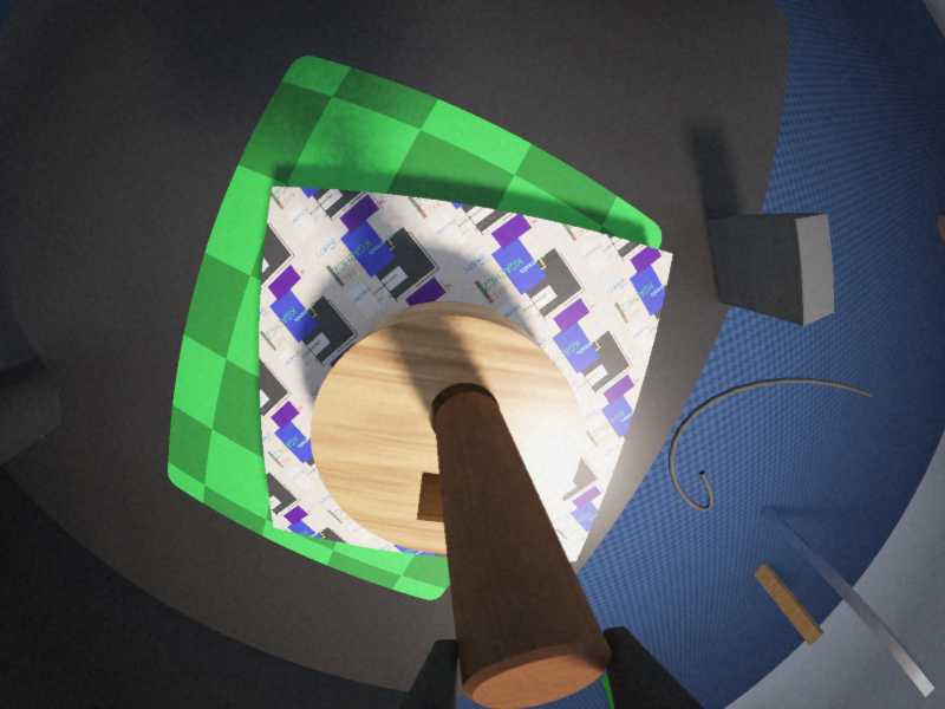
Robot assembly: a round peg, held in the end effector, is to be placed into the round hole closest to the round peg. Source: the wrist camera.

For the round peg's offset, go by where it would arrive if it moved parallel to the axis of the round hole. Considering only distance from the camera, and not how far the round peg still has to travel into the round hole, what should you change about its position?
Move it closer to the camera
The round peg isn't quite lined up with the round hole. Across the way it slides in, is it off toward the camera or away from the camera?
away
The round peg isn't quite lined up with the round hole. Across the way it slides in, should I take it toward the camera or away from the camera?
toward
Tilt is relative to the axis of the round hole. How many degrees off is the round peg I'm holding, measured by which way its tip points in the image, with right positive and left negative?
-4°
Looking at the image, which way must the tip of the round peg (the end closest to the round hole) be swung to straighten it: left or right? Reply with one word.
right
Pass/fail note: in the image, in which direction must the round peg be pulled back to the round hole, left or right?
Left
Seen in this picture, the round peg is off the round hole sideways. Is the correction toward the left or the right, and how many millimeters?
Toward the left, 1.2 mm
